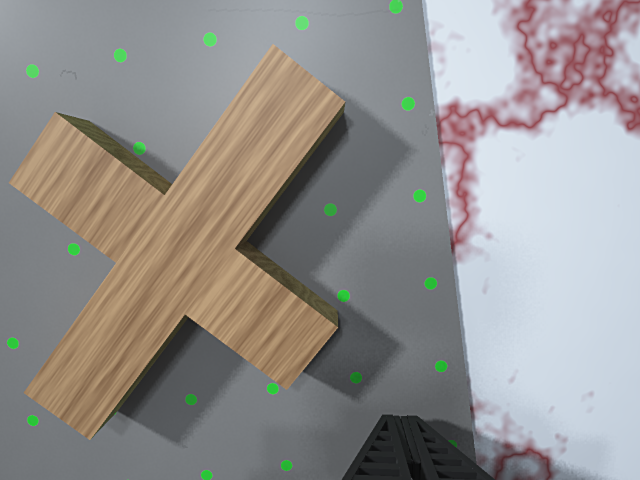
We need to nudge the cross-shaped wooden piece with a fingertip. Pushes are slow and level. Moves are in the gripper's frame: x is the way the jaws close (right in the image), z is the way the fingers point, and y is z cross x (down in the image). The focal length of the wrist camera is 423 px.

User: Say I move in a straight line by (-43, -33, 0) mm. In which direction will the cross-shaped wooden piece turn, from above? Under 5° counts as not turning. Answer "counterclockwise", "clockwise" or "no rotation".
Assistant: no rotation

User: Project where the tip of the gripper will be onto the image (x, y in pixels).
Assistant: (251, 309)
